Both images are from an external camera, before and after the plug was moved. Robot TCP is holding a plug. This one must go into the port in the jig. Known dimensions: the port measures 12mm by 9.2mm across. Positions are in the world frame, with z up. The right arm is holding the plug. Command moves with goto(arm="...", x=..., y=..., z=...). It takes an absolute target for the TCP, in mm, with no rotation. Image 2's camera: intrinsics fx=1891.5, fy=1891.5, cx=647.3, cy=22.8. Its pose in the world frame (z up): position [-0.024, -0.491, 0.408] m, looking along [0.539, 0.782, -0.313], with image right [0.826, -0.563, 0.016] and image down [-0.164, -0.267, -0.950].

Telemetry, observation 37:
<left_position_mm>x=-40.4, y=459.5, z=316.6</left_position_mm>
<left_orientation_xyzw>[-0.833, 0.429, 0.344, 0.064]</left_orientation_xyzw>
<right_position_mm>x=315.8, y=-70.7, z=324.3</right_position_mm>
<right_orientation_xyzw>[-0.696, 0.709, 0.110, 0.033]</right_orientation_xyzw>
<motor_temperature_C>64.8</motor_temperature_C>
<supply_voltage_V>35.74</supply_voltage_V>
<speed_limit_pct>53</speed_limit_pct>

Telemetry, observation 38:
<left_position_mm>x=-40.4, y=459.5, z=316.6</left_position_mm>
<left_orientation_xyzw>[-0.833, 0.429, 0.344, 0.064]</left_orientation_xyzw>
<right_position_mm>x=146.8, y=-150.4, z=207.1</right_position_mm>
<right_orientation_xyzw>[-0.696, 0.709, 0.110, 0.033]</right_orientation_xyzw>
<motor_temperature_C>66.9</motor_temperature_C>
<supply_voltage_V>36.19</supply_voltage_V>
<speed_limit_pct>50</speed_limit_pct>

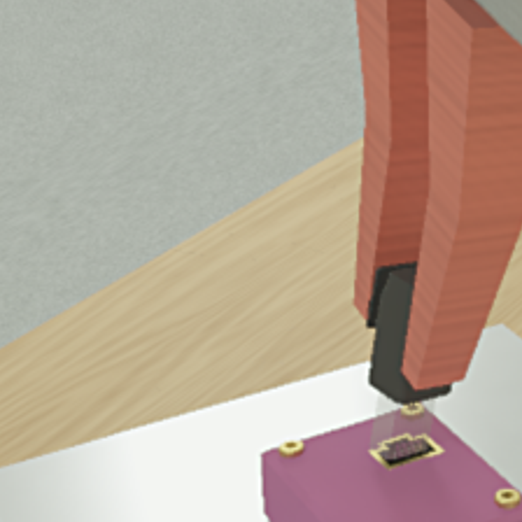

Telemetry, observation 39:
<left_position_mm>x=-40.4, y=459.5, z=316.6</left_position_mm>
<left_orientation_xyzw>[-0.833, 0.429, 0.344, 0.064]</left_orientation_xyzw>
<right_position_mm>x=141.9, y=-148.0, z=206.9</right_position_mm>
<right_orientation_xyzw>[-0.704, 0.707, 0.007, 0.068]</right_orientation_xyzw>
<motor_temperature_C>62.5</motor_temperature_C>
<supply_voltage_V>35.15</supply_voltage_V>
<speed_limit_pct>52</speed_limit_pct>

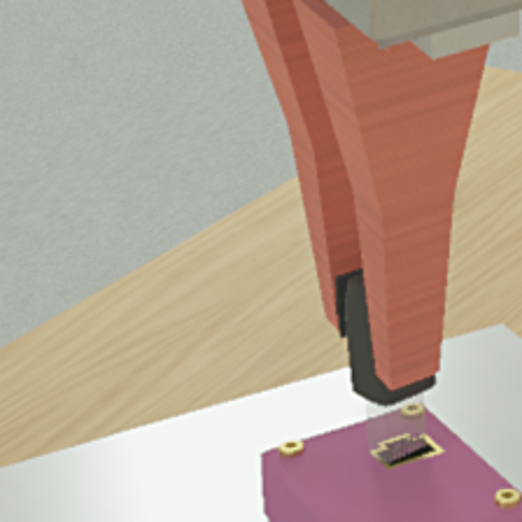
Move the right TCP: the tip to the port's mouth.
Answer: goto(arm="right", x=144.1, y=-147.9, z=205.7)
